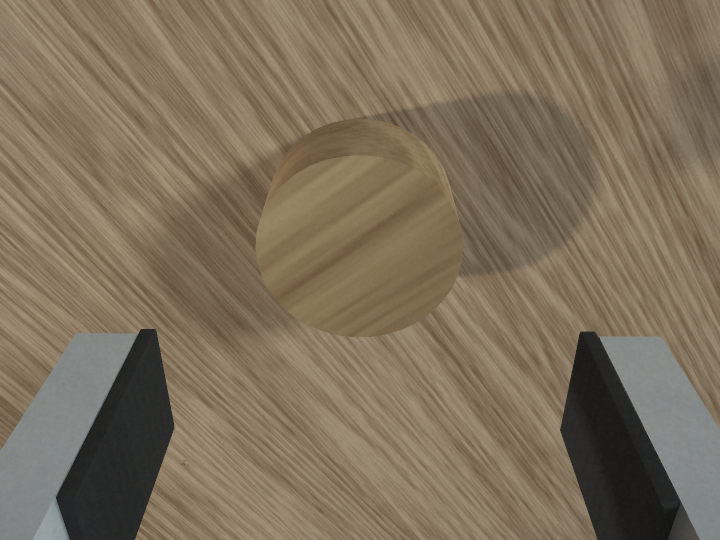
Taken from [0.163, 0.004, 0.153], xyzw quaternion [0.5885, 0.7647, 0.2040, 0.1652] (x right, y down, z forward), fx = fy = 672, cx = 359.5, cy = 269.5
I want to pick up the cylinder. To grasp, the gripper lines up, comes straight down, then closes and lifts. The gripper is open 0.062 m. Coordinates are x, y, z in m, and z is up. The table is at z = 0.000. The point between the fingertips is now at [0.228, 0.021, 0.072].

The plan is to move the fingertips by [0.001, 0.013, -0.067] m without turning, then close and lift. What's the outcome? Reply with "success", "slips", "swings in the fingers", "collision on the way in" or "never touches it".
collision on the way in

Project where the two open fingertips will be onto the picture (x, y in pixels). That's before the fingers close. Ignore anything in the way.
[289, 214] and [545, 215]

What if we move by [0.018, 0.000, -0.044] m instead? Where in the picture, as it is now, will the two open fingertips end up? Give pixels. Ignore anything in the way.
[208, 313] and [485, 315]

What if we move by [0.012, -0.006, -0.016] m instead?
[150, 363] and [489, 365]
